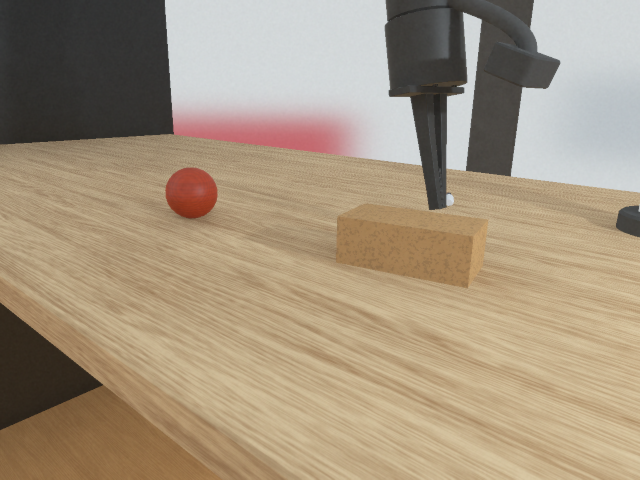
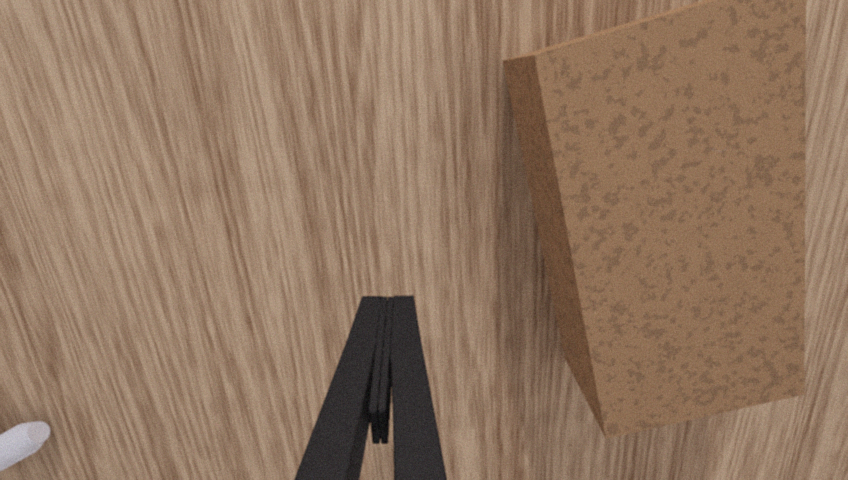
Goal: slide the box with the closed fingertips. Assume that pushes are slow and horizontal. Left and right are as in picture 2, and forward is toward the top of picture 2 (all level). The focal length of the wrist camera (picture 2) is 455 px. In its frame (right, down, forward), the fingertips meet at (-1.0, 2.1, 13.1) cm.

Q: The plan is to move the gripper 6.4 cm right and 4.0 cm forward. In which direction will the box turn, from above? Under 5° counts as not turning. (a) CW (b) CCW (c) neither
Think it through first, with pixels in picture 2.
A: The push goes from (388, 311) to (631, 173).
In picture 2, it goes mostly right.
The center of mass is at (649, 223). Projected to the push's height, it's at (670, 237).
The push's line passes above the center of mass.
Pushing right, above the center of mass, turns it clockwise.
Answer: a

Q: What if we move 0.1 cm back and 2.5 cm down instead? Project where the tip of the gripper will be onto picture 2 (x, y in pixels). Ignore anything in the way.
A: (393, 278)

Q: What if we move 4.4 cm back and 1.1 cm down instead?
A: (394, 409)
